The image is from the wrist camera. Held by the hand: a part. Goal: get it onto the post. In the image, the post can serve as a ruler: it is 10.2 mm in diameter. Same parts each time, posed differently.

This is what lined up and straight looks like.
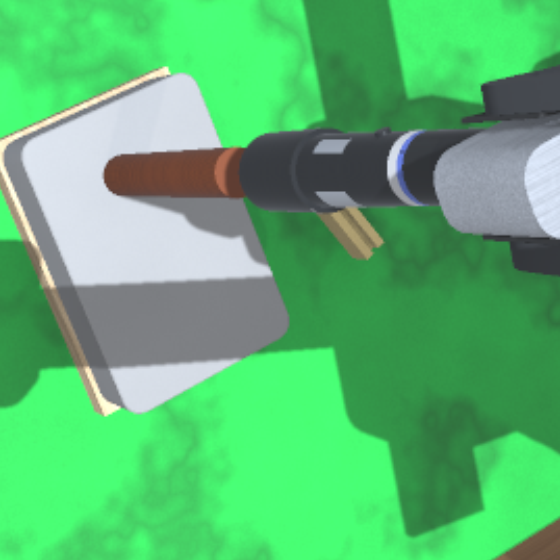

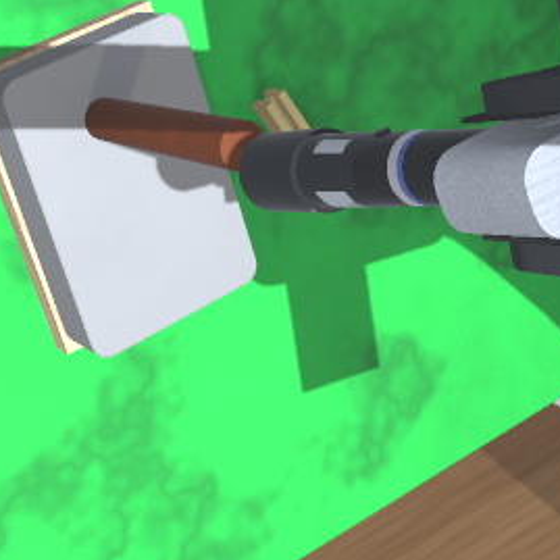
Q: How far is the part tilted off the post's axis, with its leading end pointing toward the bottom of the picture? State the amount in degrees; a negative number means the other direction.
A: +7
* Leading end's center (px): (273, 171)

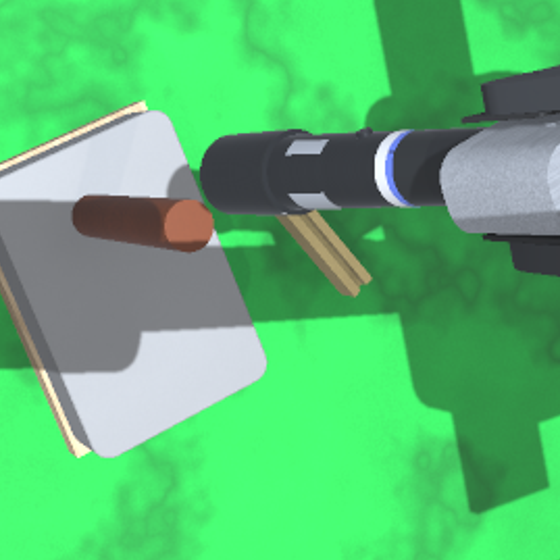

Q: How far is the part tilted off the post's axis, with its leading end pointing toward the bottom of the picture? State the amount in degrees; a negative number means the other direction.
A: +2
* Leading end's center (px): (232, 174)

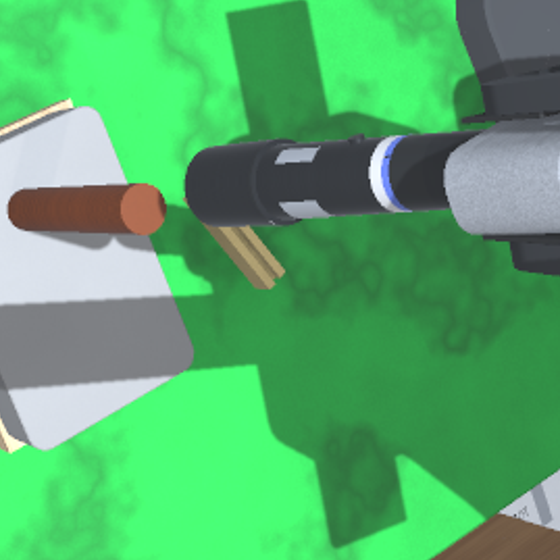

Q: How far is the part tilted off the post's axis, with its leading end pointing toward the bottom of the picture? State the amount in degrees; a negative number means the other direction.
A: +1
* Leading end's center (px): (216, 186)

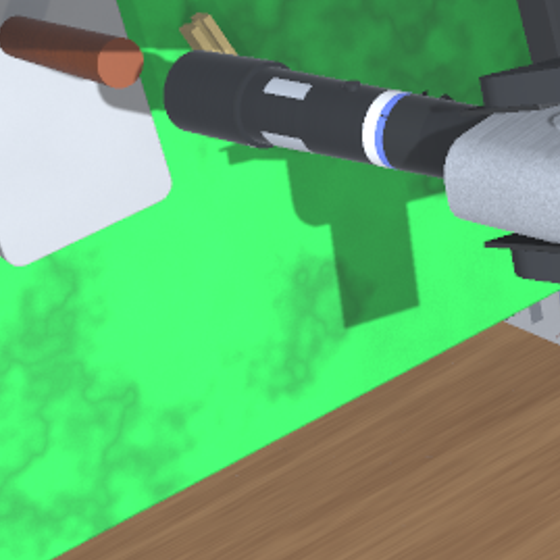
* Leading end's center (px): (194, 90)

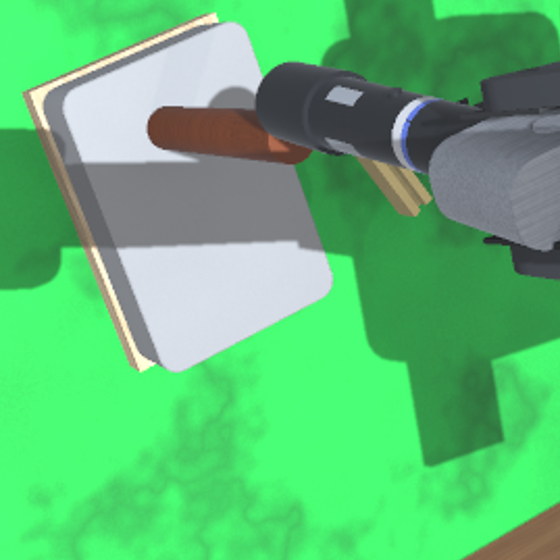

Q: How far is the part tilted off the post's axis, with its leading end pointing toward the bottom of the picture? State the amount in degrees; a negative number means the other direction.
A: -6
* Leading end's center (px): (290, 100)
